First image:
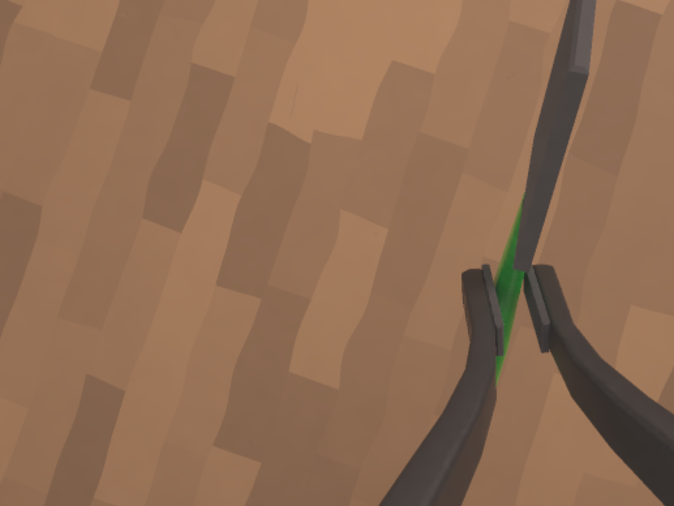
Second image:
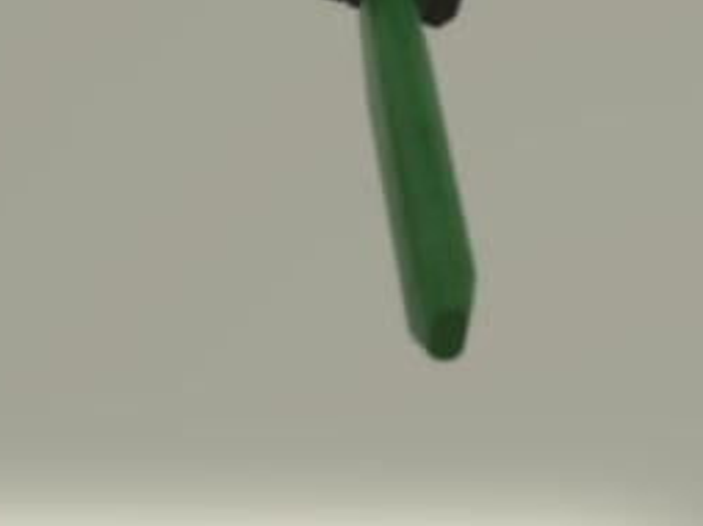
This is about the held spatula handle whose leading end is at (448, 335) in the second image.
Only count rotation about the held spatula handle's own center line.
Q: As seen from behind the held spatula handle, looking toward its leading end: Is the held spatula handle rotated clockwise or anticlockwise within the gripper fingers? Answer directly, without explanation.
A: clockwise

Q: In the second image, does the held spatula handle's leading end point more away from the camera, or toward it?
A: toward
